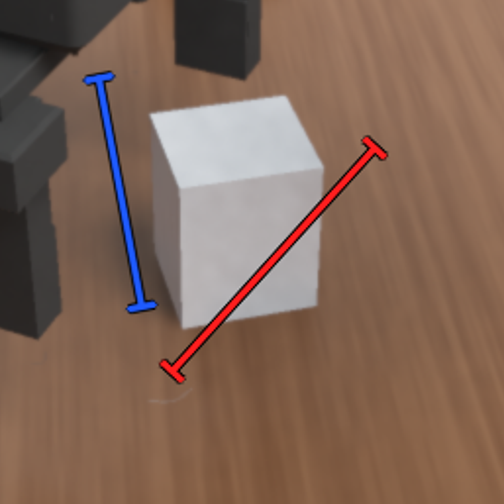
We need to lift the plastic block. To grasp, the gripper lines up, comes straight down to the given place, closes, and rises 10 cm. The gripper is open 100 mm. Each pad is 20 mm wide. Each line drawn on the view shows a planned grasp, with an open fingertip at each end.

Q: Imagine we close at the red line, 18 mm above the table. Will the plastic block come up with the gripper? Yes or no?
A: No
